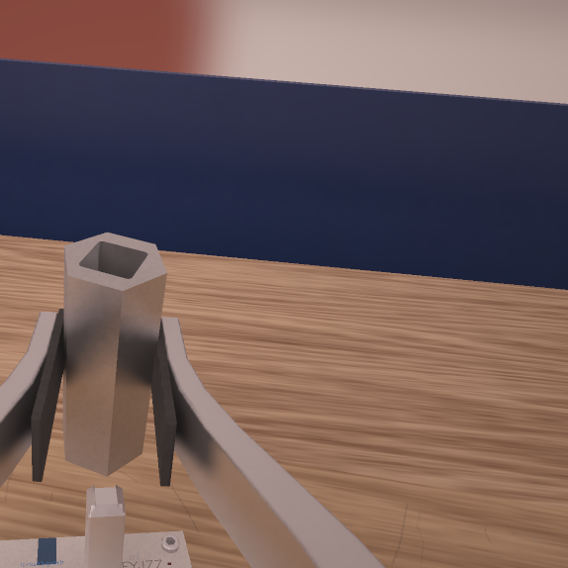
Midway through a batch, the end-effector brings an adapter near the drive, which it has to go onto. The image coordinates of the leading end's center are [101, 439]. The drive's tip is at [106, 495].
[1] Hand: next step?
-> Tilt the adapter's back end 11° away from the camera, pivoting on its leading end. Roll it 26° counterclockwise, as seen from its back end. Shift the adapter 1.8 mm right and 6.2 mm away from the camera. Then slide it straight on.
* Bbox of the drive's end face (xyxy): [90, 483, 122, 508]
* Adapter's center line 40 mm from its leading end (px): [111, 298]
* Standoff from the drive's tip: 22.7 mm
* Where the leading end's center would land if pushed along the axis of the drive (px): [98, 514]
